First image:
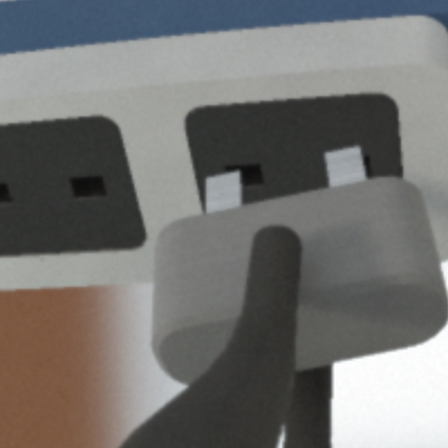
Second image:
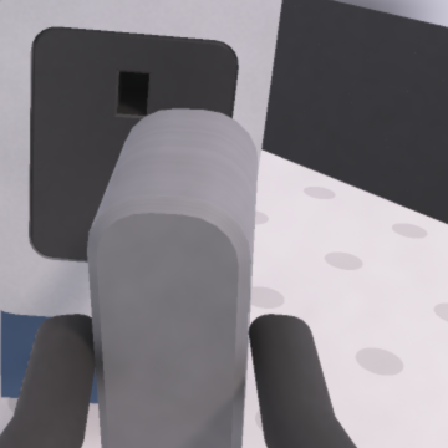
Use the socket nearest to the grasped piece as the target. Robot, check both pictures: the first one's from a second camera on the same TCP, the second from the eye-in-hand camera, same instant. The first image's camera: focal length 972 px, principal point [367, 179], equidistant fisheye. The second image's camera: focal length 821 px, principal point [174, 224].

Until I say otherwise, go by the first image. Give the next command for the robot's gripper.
Tilt the grasped piece's tail end 8 deg left and 5 deg to the near side, pivoting on its leading end. Twist it 5 deg clockwise, as seen from its tail end. Shift the grasped piece 2.6 mm right and 11.8 mm to the far side. Then push it straight in.
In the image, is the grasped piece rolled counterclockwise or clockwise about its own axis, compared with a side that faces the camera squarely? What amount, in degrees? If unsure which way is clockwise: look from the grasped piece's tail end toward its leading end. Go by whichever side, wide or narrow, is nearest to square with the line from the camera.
counterclockwise, 8 deg
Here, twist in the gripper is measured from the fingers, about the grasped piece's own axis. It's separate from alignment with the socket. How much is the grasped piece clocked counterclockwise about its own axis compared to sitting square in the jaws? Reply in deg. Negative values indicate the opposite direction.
0
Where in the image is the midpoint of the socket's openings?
[297, 172]
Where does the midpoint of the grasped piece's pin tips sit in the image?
[284, 168]
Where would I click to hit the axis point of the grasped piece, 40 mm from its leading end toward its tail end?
[301, 334]
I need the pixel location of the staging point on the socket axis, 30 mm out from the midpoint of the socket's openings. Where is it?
[288, 265]
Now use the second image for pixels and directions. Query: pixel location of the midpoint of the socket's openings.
[128, 156]
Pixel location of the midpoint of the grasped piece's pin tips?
[201, 201]
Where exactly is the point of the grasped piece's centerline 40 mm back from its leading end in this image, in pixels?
[169, 376]
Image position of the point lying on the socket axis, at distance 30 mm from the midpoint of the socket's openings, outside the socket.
[118, 232]
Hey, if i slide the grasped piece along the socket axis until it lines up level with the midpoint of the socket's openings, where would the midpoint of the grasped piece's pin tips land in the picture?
[198, 161]
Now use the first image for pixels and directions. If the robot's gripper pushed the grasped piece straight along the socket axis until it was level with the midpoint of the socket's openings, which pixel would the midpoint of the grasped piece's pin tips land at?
[290, 121]
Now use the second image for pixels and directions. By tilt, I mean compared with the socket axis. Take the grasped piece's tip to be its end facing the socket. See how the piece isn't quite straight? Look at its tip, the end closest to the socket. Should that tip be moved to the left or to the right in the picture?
Left
